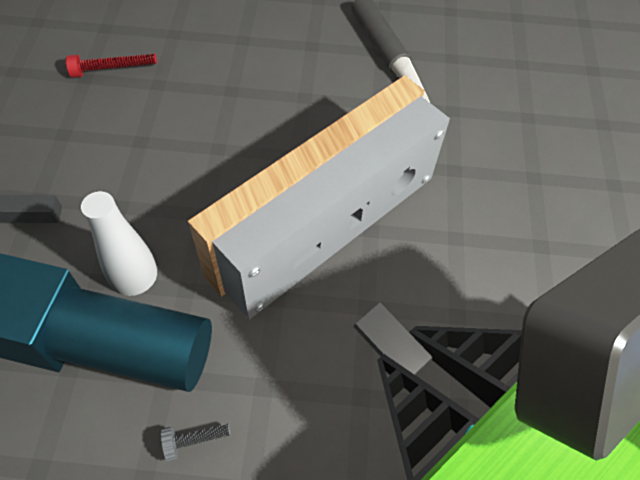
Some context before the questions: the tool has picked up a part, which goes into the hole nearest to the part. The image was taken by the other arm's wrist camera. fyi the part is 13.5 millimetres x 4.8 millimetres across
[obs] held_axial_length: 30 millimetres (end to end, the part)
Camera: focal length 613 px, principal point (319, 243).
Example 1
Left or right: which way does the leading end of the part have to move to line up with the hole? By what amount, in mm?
0.0 mm
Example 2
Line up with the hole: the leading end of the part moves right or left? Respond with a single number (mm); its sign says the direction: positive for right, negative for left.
0.0
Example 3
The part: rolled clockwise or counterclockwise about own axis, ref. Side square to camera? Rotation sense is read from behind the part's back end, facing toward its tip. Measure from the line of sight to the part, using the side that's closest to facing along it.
clockwise
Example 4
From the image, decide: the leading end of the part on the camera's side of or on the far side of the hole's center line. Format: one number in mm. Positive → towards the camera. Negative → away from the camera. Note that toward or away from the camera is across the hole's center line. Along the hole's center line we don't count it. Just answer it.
-1.2
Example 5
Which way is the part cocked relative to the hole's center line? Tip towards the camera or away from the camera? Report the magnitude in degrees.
7° towards
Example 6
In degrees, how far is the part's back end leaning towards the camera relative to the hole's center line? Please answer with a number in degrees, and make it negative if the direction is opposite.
-7
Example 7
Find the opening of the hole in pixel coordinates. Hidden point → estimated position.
(307, 255)
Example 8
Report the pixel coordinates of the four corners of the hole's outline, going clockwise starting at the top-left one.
(294, 262), (320, 241), (320, 248), (294, 269)
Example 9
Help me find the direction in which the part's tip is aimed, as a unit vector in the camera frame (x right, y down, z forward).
[-0.67, -0.71, 0.24]
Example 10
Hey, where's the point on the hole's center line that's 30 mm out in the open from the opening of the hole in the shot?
(357, 305)
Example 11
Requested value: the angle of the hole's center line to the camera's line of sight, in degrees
69
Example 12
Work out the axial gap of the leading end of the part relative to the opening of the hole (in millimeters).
34.4
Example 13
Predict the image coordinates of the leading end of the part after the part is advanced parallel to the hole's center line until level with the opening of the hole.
(308, 256)
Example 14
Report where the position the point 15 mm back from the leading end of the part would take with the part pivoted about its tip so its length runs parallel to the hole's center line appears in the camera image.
(392, 340)
